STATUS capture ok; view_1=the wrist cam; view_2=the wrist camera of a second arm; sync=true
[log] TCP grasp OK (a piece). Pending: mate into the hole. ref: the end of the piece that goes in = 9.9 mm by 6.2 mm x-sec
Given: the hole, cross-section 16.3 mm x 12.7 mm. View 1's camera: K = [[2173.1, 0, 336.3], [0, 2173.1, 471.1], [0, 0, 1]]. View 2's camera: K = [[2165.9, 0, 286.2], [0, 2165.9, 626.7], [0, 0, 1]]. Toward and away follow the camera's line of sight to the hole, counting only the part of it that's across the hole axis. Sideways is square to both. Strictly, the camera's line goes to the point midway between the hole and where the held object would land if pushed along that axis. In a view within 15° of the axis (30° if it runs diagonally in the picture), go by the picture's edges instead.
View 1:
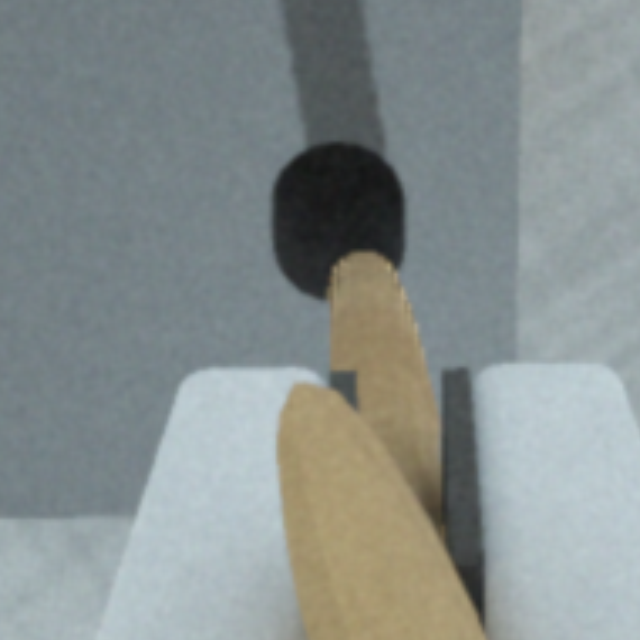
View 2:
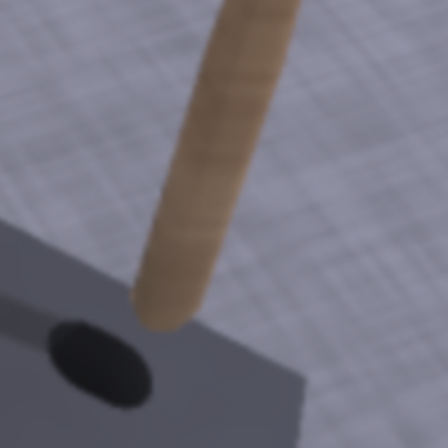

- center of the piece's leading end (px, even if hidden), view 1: [371, 299]
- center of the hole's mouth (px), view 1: [338, 223]
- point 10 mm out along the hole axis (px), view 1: [336, 267]
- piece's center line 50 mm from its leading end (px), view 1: [386, 407]
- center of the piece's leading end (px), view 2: [159, 320]
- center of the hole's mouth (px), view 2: [100, 364]
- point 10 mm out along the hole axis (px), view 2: [135, 321]
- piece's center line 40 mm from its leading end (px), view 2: [234, 86]
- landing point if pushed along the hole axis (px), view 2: [126, 360]
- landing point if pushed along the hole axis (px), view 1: [371, 258]

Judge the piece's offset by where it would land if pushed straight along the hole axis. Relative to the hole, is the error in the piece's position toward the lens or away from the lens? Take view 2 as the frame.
Away from the lens

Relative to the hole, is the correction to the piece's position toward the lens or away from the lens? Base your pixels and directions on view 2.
Toward the lens

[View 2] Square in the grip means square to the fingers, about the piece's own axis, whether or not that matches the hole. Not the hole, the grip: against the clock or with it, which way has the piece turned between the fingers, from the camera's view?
against

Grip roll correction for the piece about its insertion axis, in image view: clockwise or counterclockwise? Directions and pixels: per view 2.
clockwise

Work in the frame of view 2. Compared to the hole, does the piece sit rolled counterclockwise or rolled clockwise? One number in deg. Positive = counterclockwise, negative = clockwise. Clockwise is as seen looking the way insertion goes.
21.9

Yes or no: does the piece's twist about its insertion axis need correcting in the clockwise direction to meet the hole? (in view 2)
Yes

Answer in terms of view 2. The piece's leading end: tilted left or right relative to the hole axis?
right

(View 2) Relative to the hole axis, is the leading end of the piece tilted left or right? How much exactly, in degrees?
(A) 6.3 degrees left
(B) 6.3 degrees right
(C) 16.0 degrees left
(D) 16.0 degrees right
D
